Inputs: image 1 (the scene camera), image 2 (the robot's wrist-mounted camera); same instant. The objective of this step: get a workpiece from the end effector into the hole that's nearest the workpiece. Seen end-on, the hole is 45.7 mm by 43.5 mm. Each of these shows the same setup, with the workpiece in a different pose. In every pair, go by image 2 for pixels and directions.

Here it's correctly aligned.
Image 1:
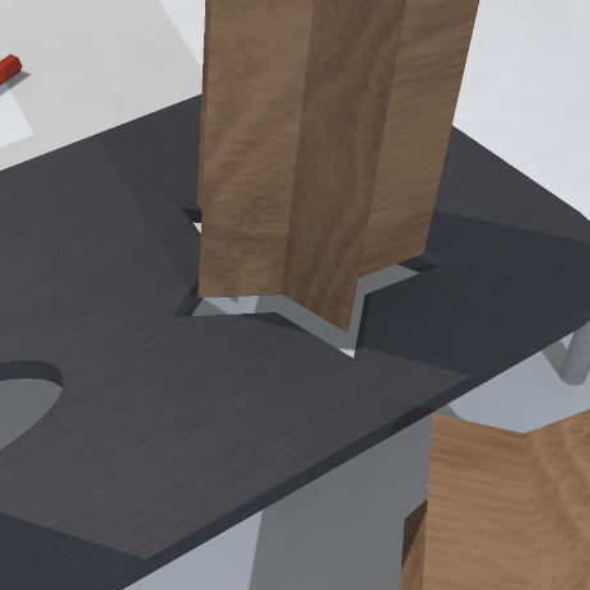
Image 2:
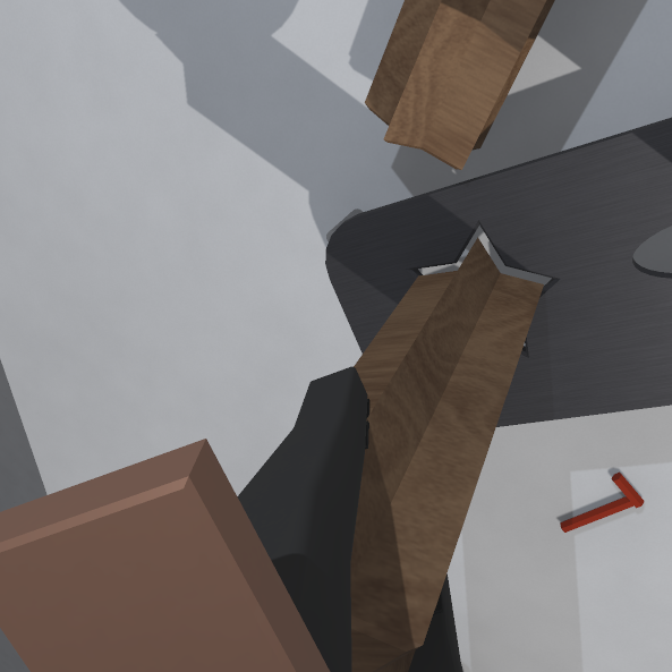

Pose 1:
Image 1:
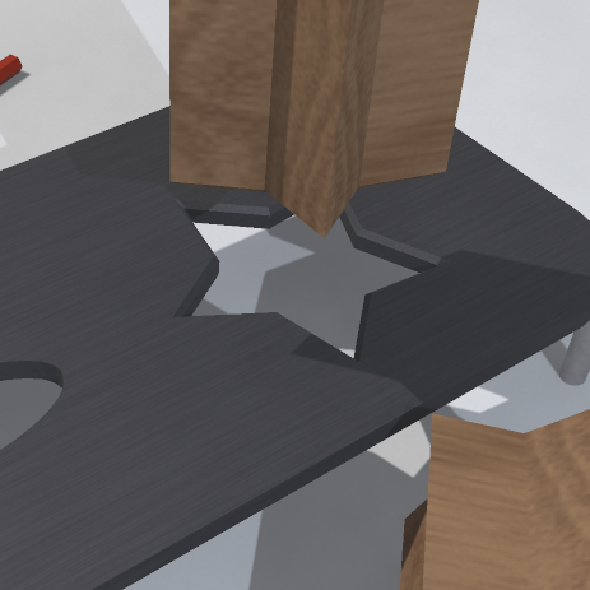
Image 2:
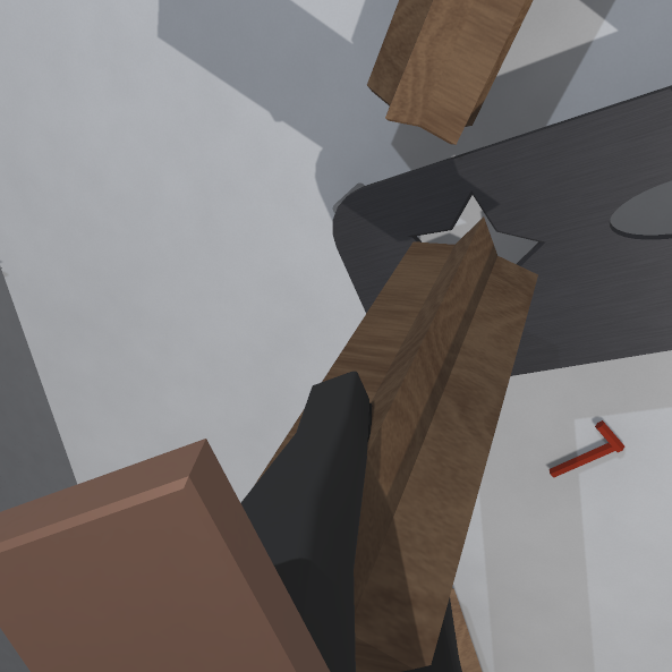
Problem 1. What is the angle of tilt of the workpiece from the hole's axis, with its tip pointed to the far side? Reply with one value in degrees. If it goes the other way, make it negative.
-1.2
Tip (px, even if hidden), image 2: (471, 273)
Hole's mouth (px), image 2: (474, 259)
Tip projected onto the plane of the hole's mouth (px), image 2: (487, 241)

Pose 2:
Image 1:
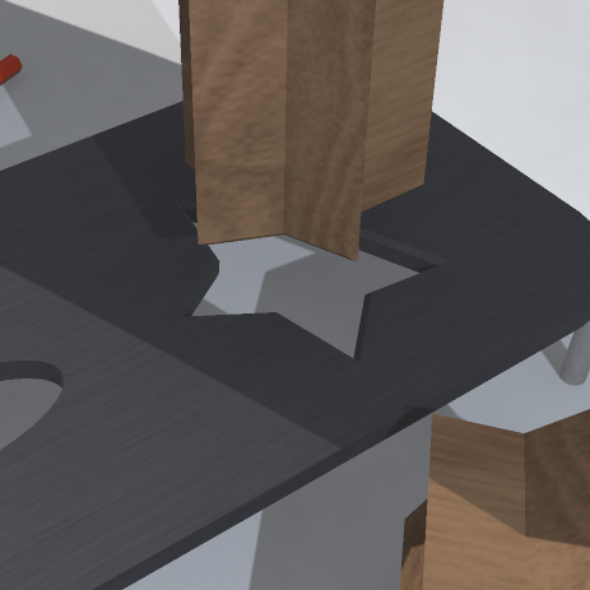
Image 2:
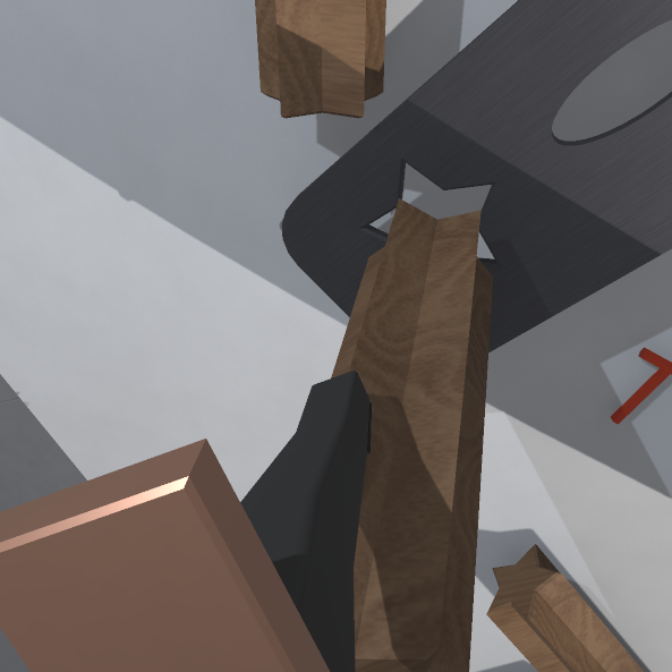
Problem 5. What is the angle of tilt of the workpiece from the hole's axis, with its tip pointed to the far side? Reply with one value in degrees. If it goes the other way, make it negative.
-3.0
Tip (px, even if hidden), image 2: (433, 248)
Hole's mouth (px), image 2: (434, 227)
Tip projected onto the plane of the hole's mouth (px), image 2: (438, 233)

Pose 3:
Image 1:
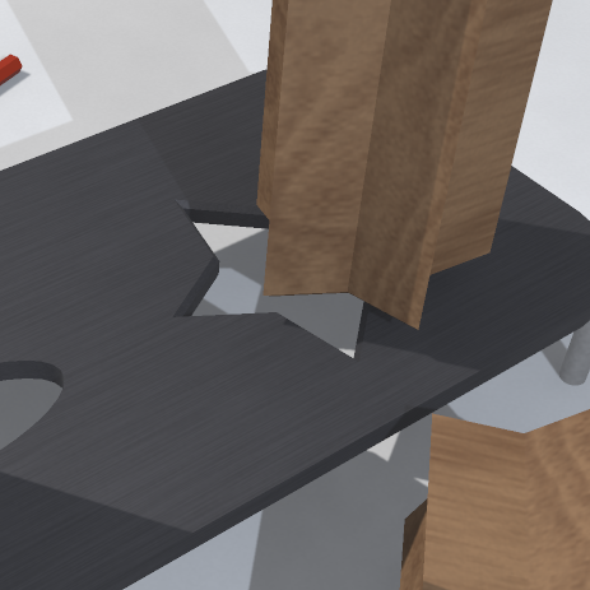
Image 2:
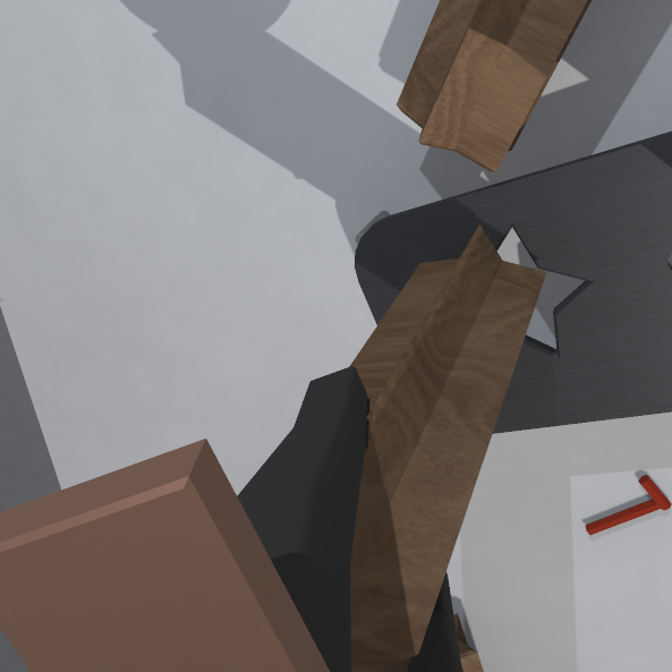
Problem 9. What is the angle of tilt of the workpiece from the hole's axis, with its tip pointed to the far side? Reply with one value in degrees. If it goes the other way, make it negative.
-2.7
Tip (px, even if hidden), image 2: (482, 284)
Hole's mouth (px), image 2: (512, 298)
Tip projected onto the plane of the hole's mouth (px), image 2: (485, 280)

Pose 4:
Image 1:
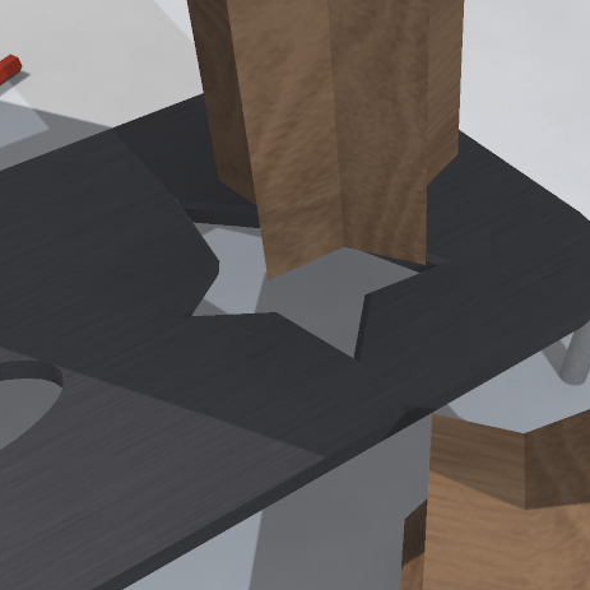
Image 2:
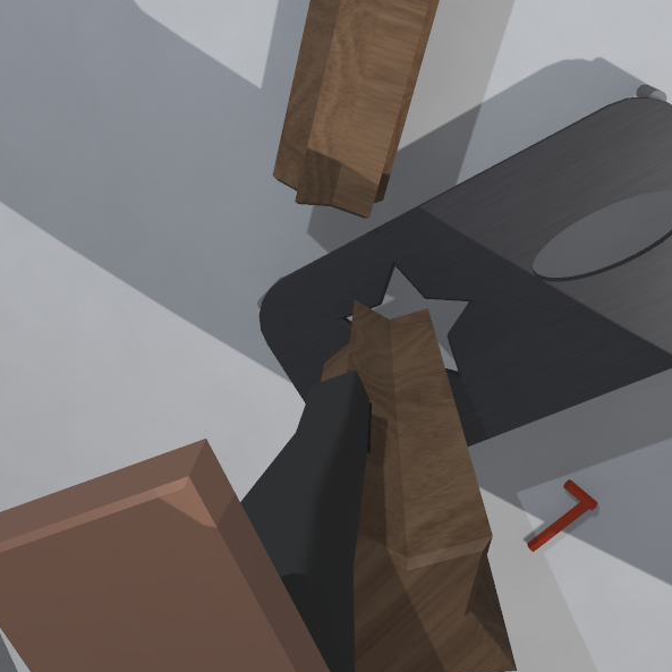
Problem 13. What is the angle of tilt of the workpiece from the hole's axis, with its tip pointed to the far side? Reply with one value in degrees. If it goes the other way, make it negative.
10.0
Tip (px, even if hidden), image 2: (385, 351)
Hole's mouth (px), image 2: (408, 331)
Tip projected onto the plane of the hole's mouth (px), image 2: (389, 340)
